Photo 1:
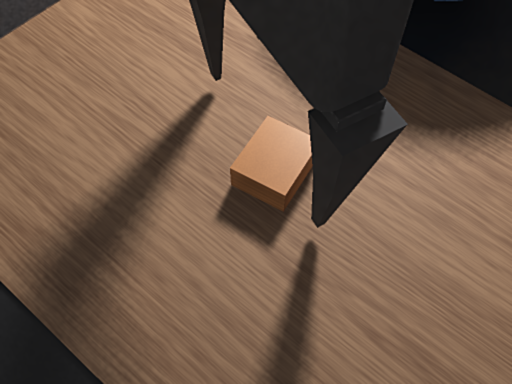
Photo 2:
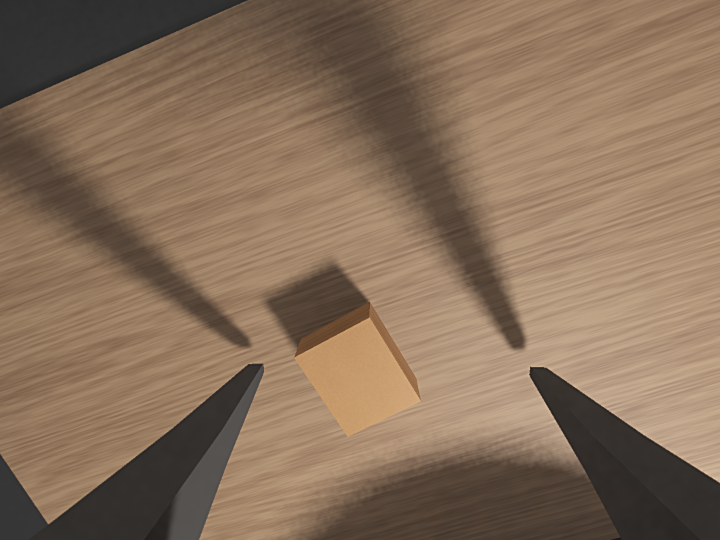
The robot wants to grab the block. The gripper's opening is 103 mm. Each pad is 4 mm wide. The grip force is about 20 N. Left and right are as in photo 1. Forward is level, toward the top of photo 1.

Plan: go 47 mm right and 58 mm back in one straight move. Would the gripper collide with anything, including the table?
Yes
